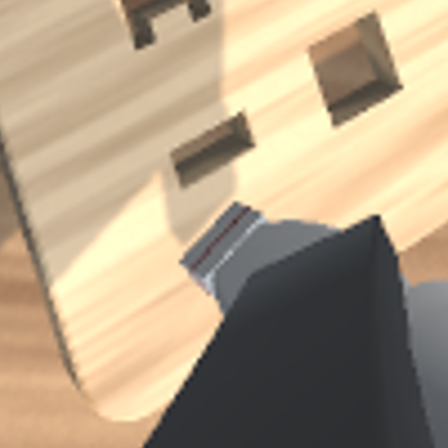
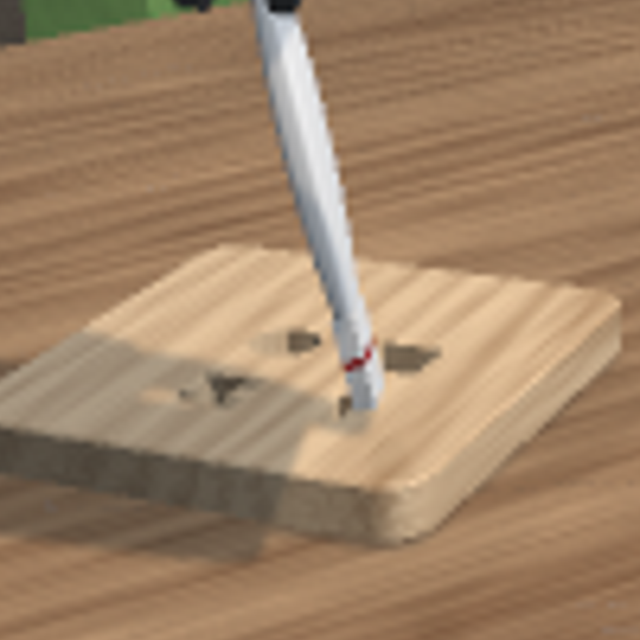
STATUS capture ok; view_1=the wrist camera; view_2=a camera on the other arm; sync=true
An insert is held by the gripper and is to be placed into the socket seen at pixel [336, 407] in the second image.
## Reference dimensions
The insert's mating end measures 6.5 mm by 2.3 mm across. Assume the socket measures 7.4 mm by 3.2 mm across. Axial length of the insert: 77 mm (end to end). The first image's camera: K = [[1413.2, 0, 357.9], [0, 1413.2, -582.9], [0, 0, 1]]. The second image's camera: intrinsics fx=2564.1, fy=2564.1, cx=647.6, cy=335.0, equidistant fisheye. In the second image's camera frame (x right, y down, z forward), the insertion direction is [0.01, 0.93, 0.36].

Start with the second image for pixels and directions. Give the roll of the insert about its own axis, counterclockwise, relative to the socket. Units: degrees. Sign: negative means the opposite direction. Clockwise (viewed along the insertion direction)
+18
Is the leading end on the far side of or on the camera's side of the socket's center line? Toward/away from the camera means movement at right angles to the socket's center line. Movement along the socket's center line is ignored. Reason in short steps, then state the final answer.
The second image: leading end at (370, 398), socket at (336, 407)
The first image: leading end at (215, 240), socket at (213, 149)
Let g be the gap along the axis, d the offset away from the second image's camera, and s the offset to the right in the second image
s ≈ 3.6 mm
In the second image it looks 0.7 mm out along the axis: 0.92 g + 0.38 d = 0.7
In the first image it looks 5.9 mm across the axis (down is positive): -0.99 d + 0.13 s = 5.9
Solving: g = 3.0 mm, d = -5.5 mm
Answer: Camera's side
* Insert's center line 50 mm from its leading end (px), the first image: (414, 366)
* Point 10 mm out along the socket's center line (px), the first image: (254, 175)
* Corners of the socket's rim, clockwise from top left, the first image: (170, 152), (243, 111), (255, 146), (181, 188)
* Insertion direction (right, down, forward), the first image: [-0.43, 0.23, 0.87]
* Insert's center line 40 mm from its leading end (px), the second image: (278, 32)
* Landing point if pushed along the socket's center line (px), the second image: (371, 426)
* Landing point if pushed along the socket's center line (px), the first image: (203, 231)
